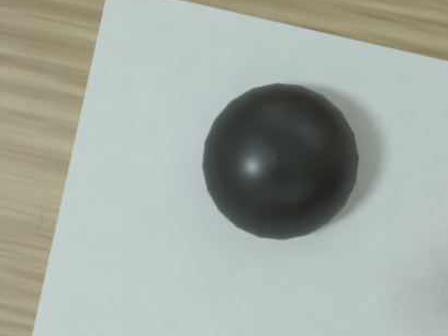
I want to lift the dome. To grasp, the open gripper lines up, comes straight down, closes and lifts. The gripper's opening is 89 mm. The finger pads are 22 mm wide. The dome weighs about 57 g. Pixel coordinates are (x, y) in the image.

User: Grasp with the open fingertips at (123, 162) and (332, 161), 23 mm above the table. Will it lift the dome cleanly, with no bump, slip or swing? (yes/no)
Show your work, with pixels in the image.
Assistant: Way in: a finger hits the dome at (335, 155).
Answer: no
